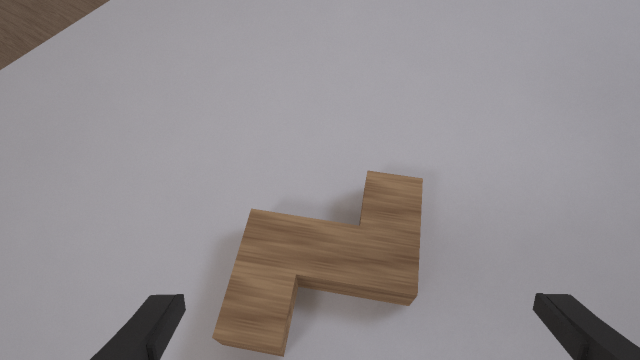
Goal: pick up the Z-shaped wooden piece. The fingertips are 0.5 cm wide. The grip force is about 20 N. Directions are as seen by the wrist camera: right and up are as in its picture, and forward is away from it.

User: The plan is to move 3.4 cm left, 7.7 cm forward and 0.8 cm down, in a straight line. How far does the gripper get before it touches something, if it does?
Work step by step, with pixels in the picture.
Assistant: Path of the gripper's tip: (358, 301) to (270, 266)
Height above the table: 7.6 cm to 0.7 cm
After 6.8 cm, a finger hits the Z-shaped wooden piece at (394, 274).
Answer: About 6.8 cm

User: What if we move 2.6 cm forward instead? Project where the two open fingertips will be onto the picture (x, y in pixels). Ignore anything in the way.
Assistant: (212, 277) and (490, 276)

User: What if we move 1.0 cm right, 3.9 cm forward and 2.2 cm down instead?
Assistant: (247, 326) and (501, 326)

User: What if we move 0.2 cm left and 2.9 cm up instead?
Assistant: (179, 194) and (527, 193)
